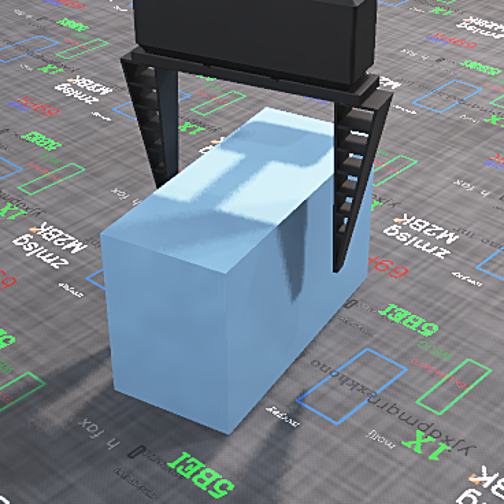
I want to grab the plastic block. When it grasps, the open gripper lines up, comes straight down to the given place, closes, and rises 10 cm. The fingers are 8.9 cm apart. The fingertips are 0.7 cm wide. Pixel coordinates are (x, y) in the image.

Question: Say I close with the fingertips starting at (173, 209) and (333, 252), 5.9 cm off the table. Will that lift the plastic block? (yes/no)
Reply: yes
